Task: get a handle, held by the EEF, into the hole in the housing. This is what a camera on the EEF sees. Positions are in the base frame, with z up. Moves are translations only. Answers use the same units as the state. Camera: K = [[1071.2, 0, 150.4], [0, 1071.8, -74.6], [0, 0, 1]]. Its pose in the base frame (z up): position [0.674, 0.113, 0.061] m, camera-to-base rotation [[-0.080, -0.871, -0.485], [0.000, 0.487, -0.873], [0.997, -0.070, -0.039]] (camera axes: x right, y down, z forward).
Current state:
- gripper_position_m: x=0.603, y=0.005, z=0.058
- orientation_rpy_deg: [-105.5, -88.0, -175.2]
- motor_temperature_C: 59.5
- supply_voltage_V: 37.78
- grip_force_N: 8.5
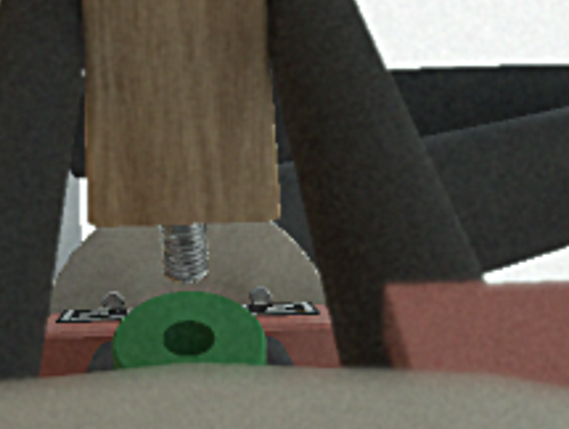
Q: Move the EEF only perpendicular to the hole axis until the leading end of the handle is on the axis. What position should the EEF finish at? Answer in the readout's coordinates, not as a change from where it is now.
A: x=0.603, y=0.003, z=0.058
